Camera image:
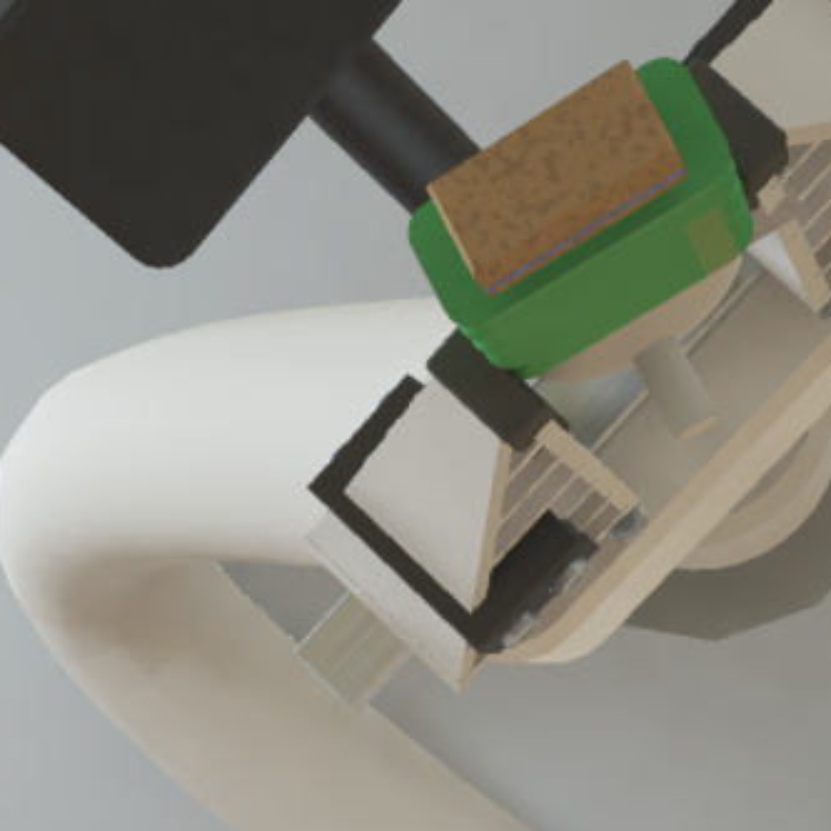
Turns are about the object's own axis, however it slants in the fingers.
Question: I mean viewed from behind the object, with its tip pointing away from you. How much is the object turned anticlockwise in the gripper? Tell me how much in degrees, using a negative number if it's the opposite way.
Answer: 18
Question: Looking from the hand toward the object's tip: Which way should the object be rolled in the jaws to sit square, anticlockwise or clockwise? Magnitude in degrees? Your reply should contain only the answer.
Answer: 18 deg clockwise
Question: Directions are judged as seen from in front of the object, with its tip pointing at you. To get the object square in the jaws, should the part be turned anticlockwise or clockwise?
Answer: anticlockwise
